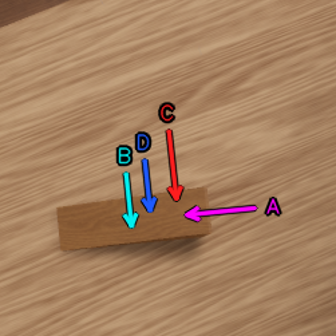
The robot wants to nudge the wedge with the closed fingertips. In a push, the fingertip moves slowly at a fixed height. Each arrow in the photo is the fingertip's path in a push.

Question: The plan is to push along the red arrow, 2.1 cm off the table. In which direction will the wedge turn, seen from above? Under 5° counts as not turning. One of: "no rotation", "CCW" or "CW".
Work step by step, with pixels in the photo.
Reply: The push goes from (168, 131) to (176, 198).
In the photo, it goes mostly down.
The center of mass is at (150, 218).
The push's line passes right of the center of mass.
Pushing down, right of the center of mass, turns it clockwise.
Answer: CW
